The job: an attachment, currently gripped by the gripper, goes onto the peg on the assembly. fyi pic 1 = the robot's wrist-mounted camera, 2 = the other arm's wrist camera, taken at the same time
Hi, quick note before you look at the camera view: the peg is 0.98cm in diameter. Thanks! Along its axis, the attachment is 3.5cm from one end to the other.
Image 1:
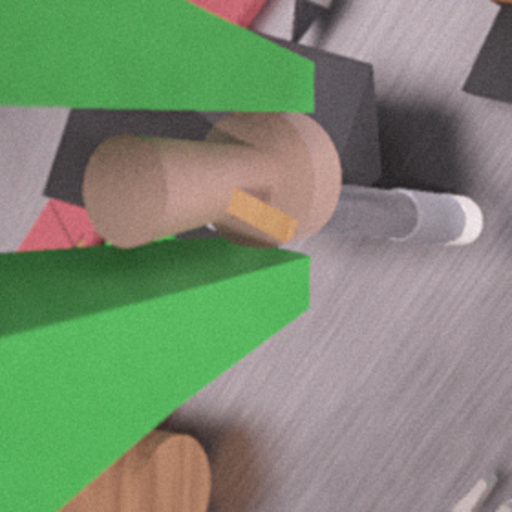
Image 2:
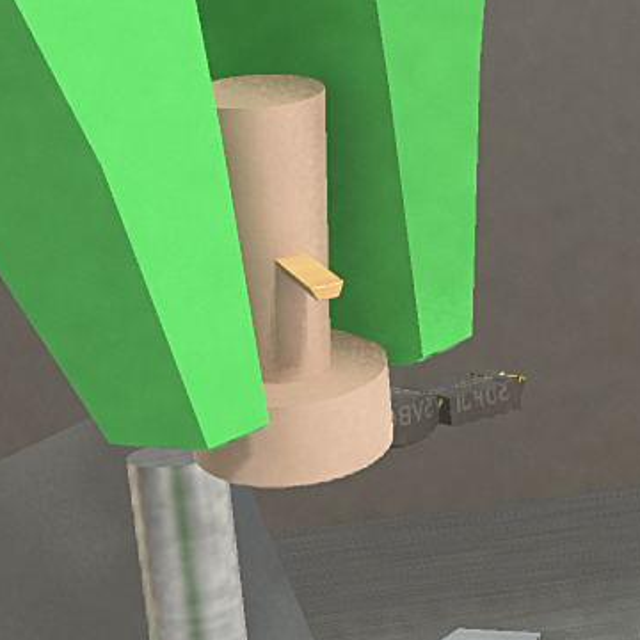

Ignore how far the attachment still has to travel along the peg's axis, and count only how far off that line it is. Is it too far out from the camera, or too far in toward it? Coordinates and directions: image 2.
Too far in toward the camera, 8.3 mm.
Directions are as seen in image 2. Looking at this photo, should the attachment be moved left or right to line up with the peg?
It should be moved left.
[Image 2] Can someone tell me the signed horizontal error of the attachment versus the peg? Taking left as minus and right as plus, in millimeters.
+11.5 mm
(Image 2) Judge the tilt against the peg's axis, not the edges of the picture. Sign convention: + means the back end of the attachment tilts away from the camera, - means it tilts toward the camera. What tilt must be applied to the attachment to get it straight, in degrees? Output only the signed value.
+10.7
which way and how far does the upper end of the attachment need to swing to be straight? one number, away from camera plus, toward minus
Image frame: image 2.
+10.7°
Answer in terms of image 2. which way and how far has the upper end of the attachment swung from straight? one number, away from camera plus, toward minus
-10.7°
